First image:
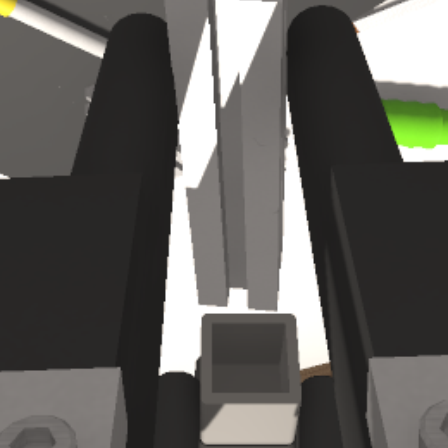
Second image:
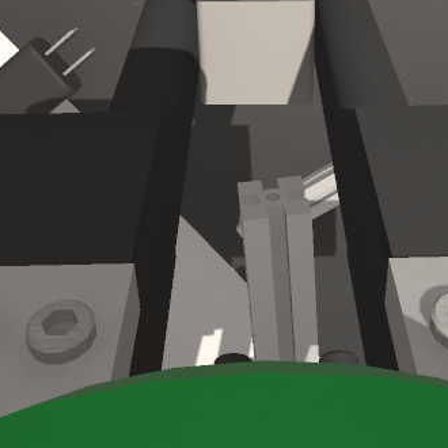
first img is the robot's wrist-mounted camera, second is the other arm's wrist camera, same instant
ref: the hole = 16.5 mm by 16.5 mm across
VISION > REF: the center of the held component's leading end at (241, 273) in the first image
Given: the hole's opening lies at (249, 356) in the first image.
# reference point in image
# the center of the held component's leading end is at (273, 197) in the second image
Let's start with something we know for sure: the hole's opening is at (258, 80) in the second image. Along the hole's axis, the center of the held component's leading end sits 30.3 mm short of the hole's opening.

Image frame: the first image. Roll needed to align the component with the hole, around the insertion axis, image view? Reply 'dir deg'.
ccw 7

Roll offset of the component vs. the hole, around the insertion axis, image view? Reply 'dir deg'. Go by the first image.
cw 7

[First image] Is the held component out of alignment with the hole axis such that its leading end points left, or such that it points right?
Right

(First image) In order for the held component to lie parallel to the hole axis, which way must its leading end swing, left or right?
Left

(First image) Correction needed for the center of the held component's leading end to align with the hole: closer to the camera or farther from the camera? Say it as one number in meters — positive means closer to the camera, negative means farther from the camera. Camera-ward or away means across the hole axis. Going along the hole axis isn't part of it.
0.002

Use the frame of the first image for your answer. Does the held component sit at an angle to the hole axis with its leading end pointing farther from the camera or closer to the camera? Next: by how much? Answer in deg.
Farther, 1°

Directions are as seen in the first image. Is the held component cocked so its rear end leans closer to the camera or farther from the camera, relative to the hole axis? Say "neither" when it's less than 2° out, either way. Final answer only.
neither

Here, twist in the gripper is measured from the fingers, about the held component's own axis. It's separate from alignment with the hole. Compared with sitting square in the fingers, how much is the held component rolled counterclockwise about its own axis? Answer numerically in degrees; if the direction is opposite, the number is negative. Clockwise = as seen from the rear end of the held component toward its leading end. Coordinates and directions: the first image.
-8

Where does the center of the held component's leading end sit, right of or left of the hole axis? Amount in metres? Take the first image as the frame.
Left, 0.003 m

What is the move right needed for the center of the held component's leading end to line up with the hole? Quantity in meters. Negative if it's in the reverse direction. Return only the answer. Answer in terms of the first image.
0.003
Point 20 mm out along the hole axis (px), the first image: (253, 310)
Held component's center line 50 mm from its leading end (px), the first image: (235, 103)
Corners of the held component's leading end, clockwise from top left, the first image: (208, 238), (282, 244), (276, 311), (198, 304)
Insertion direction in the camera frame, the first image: [-0.02, 0.68, 0.73]
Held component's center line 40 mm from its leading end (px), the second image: (282, 332)
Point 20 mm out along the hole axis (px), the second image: (260, 163)
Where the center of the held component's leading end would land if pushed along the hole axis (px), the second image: (271, 75)
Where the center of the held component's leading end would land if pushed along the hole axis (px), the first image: (237, 348)
